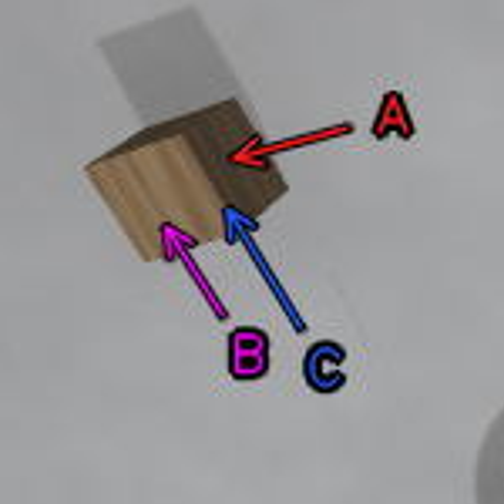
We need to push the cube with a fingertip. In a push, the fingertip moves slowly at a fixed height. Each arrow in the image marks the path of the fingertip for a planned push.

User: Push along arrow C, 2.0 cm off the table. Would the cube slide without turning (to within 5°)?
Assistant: No.

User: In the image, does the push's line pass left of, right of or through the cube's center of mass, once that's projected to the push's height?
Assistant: Right of it

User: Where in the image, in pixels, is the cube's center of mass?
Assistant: (191, 178)

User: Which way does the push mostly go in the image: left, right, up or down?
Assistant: up
